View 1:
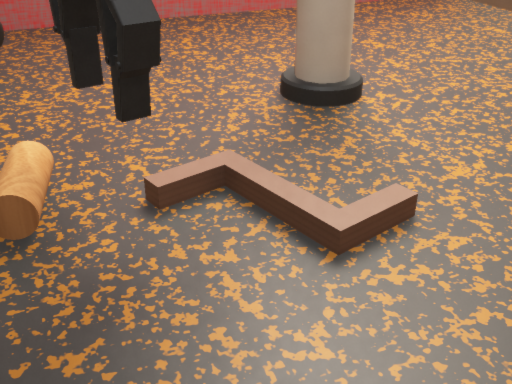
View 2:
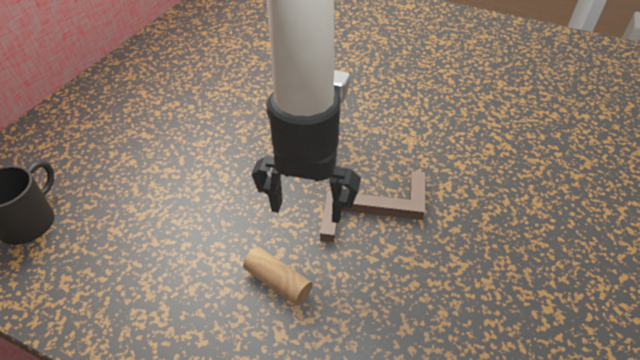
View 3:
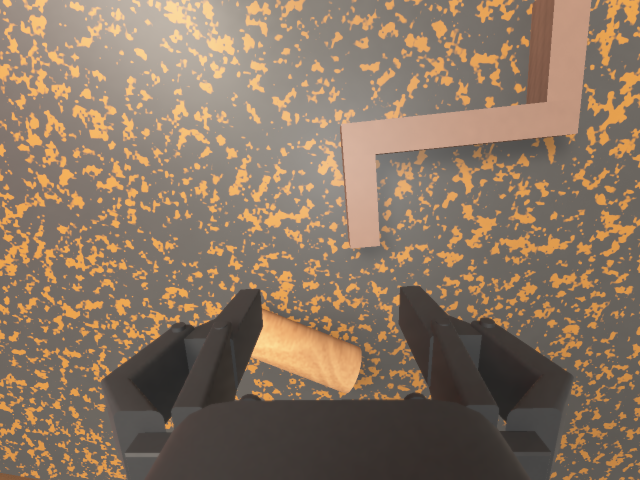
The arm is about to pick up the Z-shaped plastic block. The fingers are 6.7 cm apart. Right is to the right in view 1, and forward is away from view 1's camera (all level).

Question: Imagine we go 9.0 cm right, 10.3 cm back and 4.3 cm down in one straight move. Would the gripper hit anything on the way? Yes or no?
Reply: No
